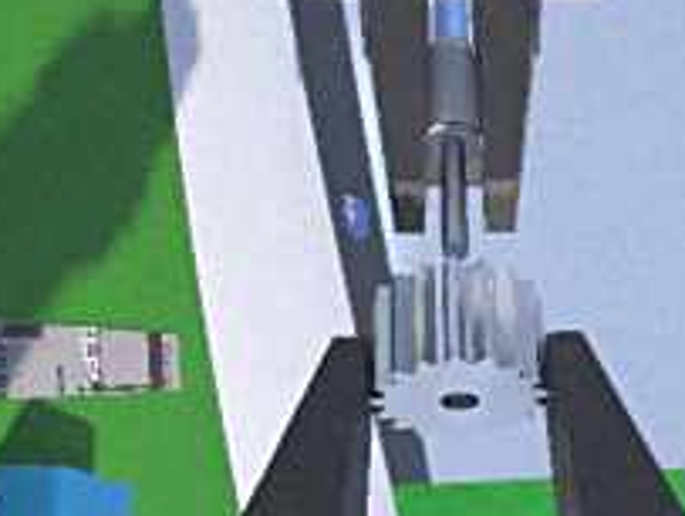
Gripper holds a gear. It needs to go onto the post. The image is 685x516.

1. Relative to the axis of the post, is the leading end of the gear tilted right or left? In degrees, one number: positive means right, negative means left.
-1

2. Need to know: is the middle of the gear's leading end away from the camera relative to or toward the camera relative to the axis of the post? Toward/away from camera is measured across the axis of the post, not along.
away

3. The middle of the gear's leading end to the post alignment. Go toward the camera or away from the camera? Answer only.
toward

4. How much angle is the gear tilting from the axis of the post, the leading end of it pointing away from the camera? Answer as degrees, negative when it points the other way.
-8

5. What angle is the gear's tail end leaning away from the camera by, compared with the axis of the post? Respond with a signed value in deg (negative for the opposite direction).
+8
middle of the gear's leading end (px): [456, 306]
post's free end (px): [455, 252]
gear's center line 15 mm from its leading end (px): [459, 377]
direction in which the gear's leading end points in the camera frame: [-0.03, -0.81, 0.58]
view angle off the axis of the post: 47°
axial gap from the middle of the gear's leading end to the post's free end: 12.1 mm
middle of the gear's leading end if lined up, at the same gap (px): [456, 300]
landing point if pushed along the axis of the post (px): [455, 257]
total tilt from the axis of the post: 8°
